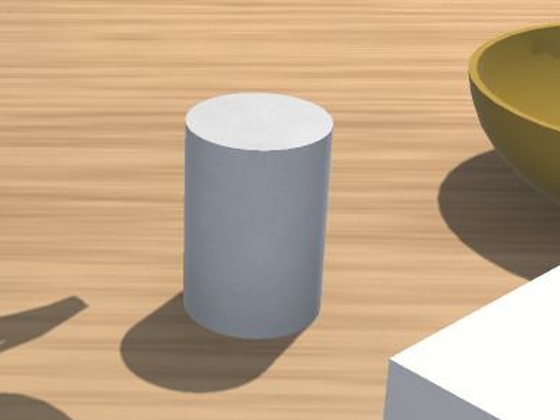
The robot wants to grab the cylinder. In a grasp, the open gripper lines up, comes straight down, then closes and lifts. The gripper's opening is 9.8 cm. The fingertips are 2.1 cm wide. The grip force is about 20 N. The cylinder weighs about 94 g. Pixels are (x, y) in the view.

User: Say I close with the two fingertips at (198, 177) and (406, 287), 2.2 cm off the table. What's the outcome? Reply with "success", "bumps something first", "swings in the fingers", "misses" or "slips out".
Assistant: success
